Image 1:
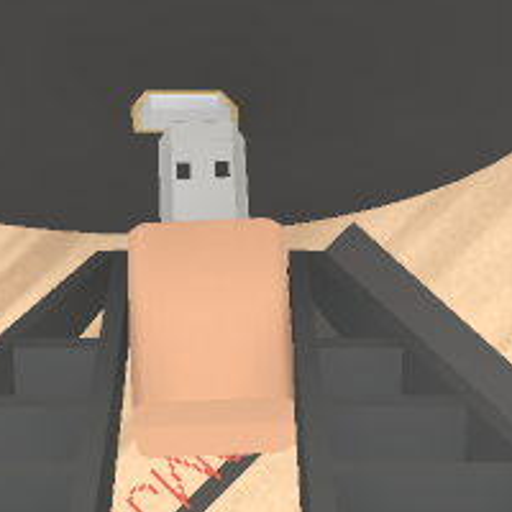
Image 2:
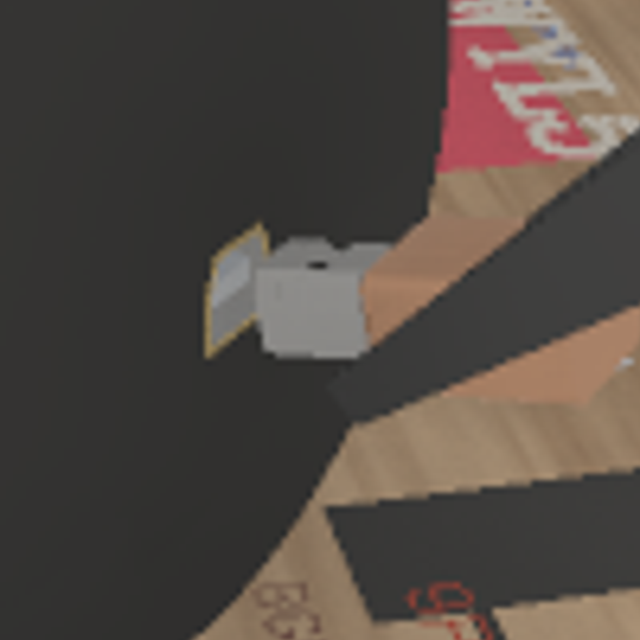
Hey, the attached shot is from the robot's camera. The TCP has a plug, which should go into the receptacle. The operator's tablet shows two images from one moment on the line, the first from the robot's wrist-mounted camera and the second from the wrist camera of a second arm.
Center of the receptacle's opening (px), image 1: (184, 111)
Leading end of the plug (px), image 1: (201, 143)
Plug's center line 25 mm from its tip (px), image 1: (212, 377)
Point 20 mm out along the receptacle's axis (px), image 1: (182, 314)
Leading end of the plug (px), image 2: (278, 292)
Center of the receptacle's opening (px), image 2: (238, 286)
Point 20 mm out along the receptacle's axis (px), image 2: (446, 355)
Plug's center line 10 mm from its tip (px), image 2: (382, 299)
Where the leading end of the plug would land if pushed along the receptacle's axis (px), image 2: (248, 282)
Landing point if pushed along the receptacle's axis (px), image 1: (201, 113)
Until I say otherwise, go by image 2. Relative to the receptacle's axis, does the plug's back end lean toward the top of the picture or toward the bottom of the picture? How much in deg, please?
Up, 12°
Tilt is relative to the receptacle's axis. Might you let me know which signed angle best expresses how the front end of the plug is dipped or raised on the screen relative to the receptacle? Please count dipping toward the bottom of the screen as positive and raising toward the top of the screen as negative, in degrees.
+12°
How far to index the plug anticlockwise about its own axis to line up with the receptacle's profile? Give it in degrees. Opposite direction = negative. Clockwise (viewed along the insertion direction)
0
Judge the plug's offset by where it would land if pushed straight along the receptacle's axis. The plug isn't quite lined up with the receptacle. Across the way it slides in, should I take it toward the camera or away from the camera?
toward
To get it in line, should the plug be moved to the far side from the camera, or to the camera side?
To the camera side, 1.5 mm.
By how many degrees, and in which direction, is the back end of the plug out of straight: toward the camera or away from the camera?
5°, toward the camera
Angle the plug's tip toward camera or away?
toward
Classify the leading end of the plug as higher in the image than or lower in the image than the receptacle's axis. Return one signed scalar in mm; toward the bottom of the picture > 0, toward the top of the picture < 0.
-0.6
